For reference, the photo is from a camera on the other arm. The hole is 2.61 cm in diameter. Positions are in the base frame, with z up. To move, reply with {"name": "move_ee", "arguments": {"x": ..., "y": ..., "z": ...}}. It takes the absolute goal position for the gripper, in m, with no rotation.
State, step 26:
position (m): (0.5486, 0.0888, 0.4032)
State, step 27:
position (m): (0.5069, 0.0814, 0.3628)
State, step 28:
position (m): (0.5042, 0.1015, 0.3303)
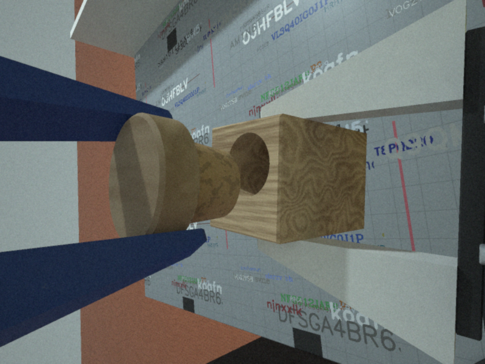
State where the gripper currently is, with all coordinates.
(0.5042, 0.1015, 0.3303)
